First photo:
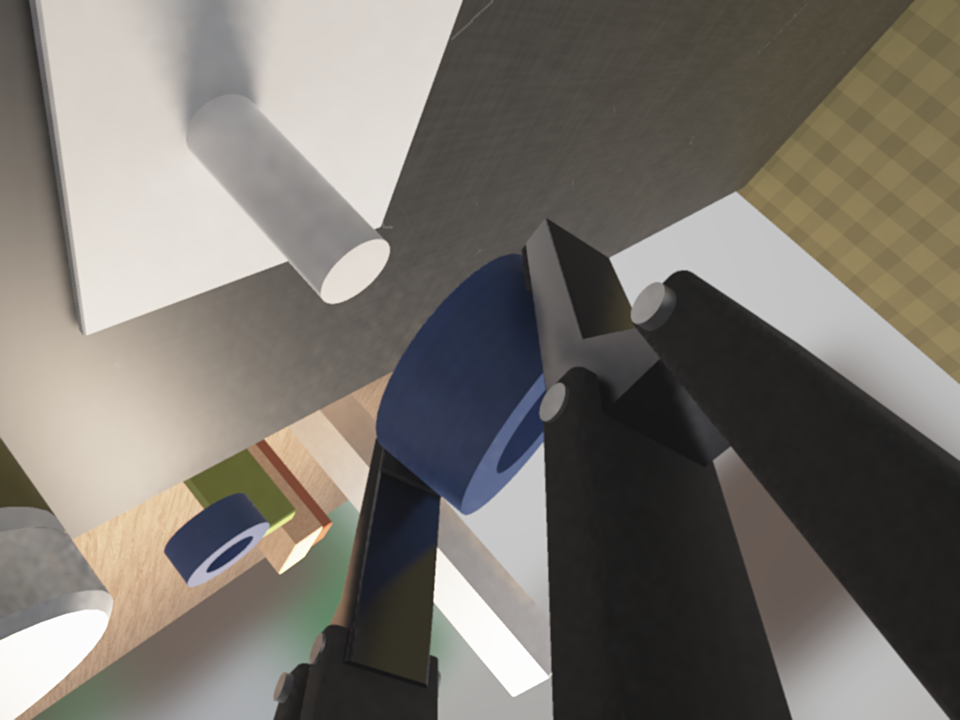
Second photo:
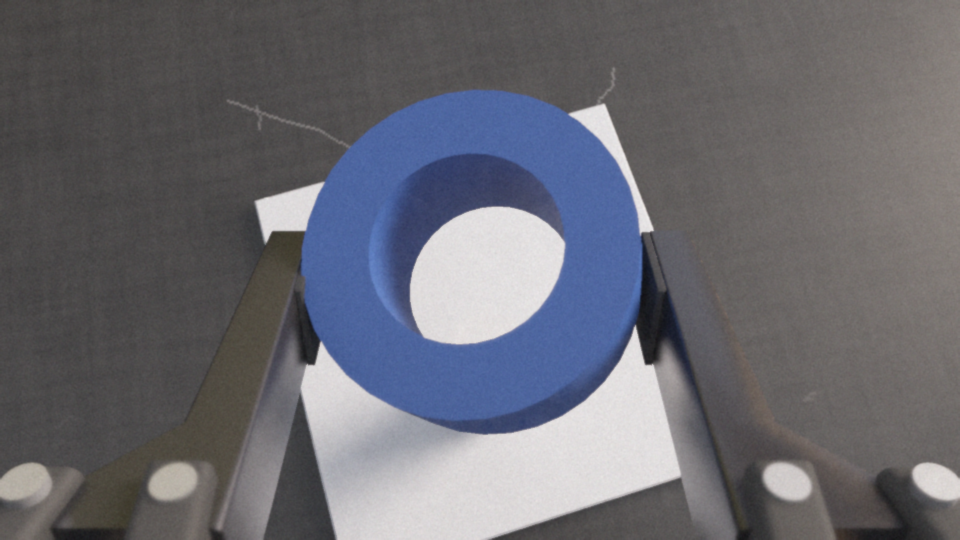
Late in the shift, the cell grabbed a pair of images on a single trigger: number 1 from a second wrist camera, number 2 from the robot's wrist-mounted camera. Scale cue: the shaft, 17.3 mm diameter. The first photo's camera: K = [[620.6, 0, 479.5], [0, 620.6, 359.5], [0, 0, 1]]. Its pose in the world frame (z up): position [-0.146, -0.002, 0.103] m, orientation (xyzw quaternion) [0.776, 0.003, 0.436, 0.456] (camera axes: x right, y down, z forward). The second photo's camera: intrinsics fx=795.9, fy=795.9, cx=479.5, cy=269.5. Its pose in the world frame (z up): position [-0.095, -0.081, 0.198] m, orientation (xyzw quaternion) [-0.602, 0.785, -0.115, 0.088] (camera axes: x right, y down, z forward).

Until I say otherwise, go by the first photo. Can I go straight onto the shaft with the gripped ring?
Not yet. Tilt the gripped ring's tail end 9° left and 6° farther from the camera, pivoting on its leading end. Move the gripped ring 4 mm left and 6 mm closer to the camera. Then guide it straight on.
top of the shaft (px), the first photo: (356, 272)
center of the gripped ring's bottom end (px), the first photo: (458, 354)
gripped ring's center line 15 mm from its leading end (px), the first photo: (516, 397)
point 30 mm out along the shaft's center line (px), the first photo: (455, 378)
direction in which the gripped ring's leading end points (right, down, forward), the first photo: [-0.77, -0.57, 0.30]
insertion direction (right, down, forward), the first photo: [-0.67, -0.71, 0.20]
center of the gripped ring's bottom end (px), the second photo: (491, 286)
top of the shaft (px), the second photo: (488, 357)
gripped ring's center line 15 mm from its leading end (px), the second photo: (473, 258)
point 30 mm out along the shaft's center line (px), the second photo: (490, 322)
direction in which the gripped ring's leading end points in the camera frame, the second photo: [0.19, 0.28, 0.94]
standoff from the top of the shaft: 25 mm
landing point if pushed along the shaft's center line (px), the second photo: (489, 321)
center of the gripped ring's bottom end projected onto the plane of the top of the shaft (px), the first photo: (377, 269)
